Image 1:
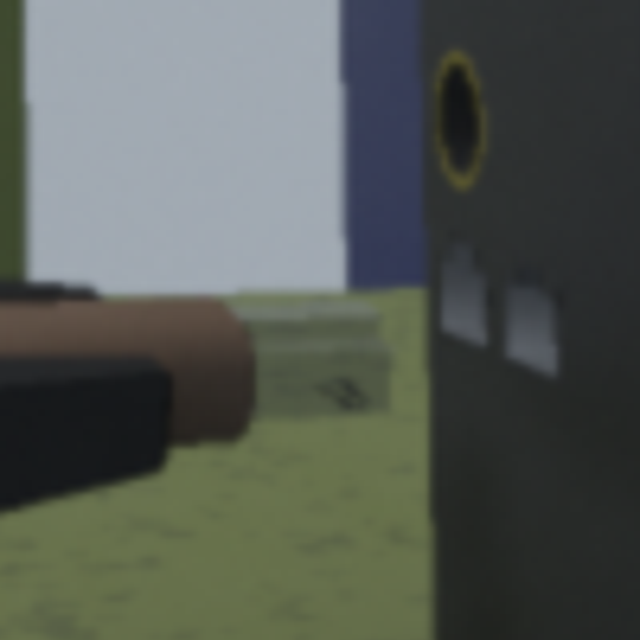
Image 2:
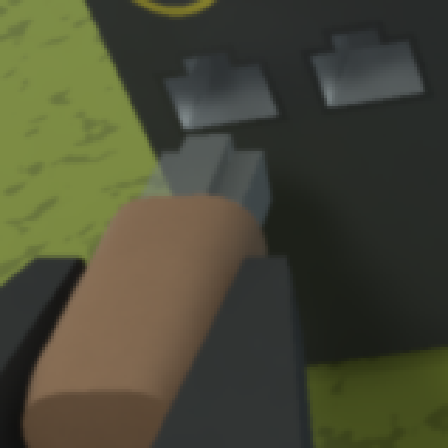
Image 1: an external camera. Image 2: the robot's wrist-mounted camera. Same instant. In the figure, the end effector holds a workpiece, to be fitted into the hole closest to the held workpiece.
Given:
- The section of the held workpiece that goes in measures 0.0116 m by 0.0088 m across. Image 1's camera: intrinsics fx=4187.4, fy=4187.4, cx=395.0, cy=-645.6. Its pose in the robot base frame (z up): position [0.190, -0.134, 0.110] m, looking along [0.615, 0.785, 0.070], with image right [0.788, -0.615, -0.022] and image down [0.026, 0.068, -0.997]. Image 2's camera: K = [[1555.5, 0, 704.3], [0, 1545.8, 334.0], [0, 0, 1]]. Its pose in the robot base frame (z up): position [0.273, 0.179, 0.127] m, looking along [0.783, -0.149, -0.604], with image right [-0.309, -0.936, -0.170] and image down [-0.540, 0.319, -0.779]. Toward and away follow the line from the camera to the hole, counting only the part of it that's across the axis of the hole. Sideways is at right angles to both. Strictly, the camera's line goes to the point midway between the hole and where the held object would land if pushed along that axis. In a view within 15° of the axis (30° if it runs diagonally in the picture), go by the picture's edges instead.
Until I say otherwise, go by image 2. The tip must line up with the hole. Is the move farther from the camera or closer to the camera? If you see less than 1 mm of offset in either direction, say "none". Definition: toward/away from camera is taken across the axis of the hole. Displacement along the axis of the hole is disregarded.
closer

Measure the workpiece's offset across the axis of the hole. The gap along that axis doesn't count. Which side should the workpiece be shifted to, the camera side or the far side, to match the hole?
The camera side, 3.6 mm.

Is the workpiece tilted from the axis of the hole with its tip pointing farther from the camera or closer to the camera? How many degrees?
farther, 4 degrees

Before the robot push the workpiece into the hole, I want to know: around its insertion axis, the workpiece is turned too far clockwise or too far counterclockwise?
Too far clockwise

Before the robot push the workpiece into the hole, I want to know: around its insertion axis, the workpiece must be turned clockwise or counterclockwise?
Counterclockwise

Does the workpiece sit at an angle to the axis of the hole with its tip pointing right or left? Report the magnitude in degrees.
left, 1 degree
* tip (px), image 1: [369, 361]
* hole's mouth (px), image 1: [463, 302]
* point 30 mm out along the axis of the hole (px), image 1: [175, 324]
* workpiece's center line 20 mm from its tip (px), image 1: [179, 371]
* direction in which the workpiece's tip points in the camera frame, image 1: [0.92, 0.04, 0.39]
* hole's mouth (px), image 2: [221, 97]
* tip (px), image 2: [218, 175]
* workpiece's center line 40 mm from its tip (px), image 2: [133, 375]
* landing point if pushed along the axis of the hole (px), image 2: [237, 132]
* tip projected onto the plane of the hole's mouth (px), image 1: [465, 353]
